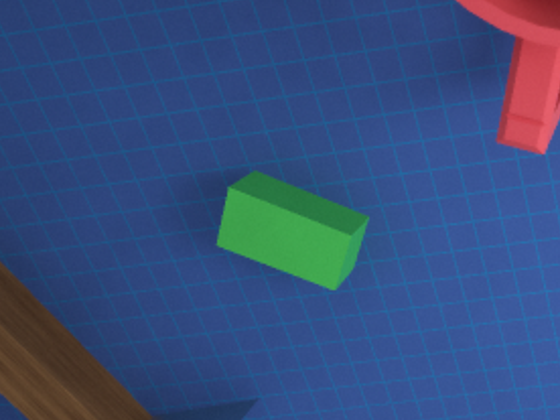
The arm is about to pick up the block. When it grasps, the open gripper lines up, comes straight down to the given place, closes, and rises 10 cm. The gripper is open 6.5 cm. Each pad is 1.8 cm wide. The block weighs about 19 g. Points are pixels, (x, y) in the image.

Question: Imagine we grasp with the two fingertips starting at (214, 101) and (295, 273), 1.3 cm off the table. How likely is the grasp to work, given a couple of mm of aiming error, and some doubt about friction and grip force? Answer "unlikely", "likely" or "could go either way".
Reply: could go either way
